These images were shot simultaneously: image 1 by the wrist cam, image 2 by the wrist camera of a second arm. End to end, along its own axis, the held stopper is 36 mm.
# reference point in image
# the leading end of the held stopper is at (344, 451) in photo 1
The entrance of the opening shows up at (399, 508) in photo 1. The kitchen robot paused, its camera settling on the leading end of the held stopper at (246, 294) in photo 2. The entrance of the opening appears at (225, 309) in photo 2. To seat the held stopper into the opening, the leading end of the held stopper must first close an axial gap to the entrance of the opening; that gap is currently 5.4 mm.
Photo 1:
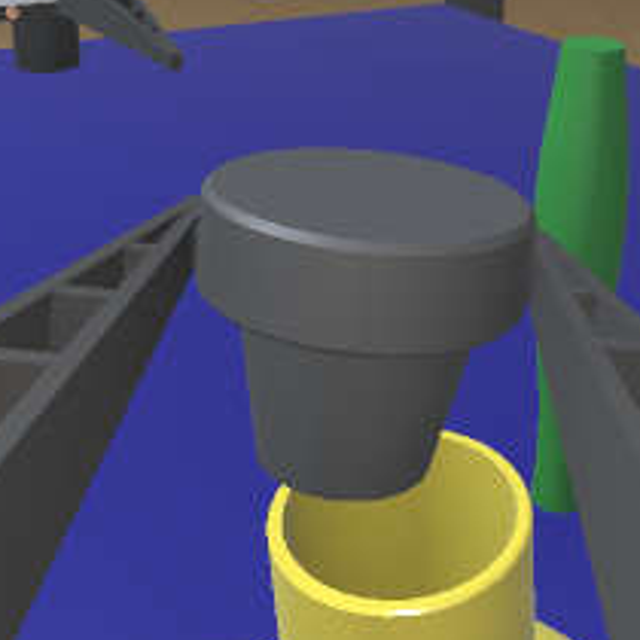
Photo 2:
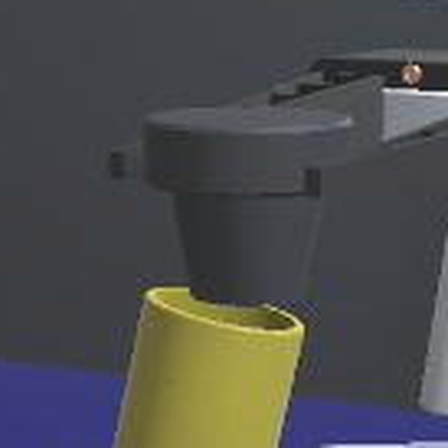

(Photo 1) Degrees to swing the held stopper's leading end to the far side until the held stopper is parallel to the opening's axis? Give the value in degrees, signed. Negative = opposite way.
+7
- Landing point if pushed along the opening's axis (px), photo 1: (347, 485)

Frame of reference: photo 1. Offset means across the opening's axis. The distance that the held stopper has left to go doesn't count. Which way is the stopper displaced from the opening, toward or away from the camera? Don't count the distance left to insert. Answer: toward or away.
away

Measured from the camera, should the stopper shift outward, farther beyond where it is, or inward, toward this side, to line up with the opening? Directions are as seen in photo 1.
Inward
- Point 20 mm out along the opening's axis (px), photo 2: (245, 216)
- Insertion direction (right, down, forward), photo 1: [0.05, 0.95, 0.32]

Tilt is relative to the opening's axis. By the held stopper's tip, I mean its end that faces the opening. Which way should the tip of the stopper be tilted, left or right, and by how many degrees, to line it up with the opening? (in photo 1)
Right, 10 degrees

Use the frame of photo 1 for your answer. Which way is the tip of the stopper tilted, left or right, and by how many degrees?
Left, 10 degrees
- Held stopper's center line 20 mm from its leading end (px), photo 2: (247, 197)
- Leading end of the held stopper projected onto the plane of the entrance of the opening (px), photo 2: (241, 319)
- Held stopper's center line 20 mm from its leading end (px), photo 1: (359, 310)
